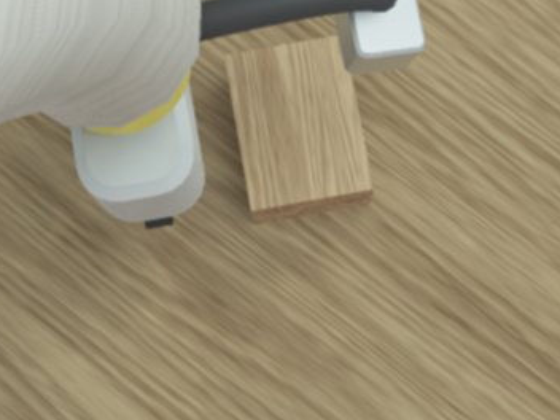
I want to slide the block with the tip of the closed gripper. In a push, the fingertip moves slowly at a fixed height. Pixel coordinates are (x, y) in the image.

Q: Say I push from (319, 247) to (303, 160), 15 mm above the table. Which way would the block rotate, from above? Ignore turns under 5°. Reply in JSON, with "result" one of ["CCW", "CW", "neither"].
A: {"result": "neither"}
